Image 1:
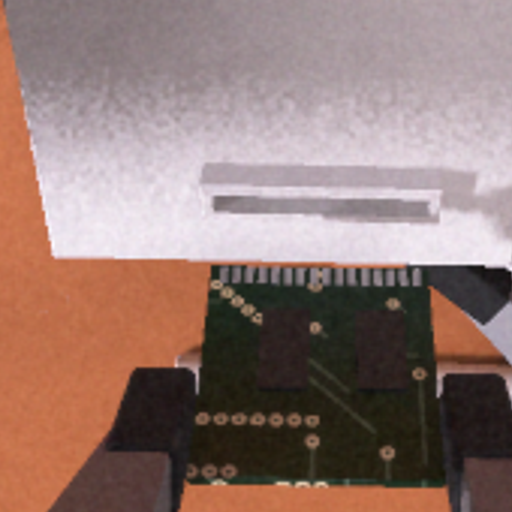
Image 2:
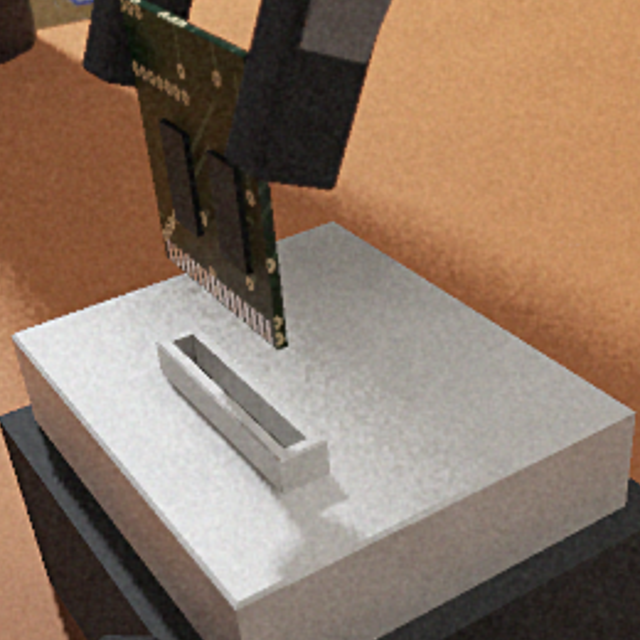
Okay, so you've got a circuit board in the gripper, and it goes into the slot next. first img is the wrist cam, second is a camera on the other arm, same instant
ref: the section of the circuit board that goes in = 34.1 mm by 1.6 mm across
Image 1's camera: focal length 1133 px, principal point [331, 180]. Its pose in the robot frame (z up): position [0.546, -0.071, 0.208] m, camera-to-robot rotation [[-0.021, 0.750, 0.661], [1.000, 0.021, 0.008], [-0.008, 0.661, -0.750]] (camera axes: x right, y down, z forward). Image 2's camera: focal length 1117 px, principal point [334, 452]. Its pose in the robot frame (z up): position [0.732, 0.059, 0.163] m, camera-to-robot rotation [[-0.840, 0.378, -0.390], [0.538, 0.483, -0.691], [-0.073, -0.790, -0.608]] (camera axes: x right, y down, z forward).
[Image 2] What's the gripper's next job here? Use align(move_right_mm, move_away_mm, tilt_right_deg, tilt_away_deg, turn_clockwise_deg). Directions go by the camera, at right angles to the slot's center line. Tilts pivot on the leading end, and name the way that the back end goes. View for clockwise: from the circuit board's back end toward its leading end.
align(-0.3, -0.1, 0, 0, 0)
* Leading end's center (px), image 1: [319, 269]
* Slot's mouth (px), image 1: [321, 206]
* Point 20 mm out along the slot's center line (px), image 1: [319, 294]
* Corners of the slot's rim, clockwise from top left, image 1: [212, 195], [430, 200], [428, 217], [213, 212]
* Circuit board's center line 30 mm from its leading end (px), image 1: [317, 425]
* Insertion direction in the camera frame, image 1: [0.01, -0.66, 0.75]
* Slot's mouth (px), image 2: [234, 386]
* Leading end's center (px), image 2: [223, 299]
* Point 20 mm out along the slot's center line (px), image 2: [216, 270]
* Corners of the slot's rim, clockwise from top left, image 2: [171, 341], [192, 333], [307, 438], [284, 449]
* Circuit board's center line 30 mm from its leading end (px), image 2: [192, 95]
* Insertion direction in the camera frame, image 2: [0.07, 0.79, 0.61]
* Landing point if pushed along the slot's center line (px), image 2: [236, 386]
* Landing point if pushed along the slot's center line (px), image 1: [321, 205]
